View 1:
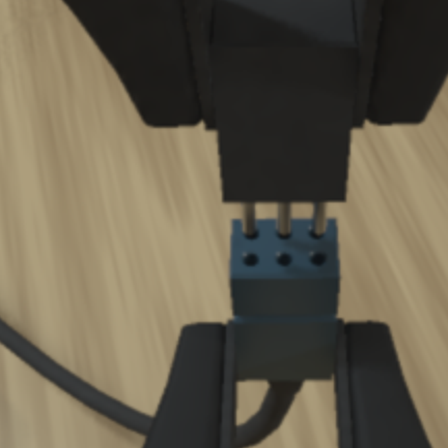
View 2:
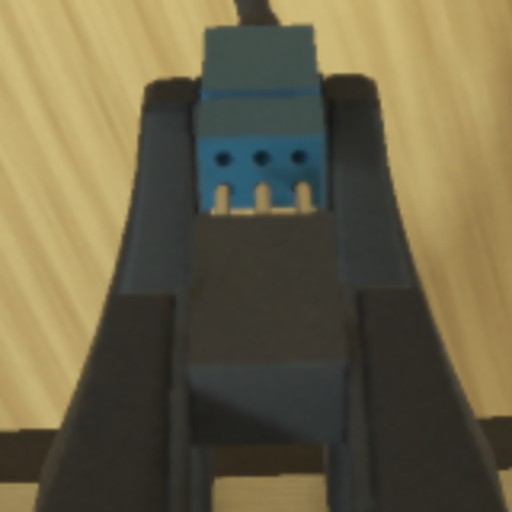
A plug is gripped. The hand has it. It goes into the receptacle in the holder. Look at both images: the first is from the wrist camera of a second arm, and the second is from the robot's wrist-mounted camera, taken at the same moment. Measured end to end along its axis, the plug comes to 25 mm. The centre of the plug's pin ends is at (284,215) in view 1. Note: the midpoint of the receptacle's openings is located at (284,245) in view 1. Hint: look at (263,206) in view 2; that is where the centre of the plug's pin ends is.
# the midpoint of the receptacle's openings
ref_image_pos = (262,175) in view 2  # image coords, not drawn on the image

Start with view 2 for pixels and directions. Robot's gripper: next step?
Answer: It's lined up and straight, so push it straight in.
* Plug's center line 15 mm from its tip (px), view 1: (283,108)
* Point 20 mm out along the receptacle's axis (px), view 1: (283,109)
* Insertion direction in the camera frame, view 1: [0.00, 0.65, 0.76]
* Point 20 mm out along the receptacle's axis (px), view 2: (265,315)
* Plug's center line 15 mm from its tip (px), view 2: (266,314)
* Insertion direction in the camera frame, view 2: [-0.03, -0.51, 0.86]
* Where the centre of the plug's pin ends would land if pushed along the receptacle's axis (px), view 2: (262,175)
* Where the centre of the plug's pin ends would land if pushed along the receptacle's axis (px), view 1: (284,245)
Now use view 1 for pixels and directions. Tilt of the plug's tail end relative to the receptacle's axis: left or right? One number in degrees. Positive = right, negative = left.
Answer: 0
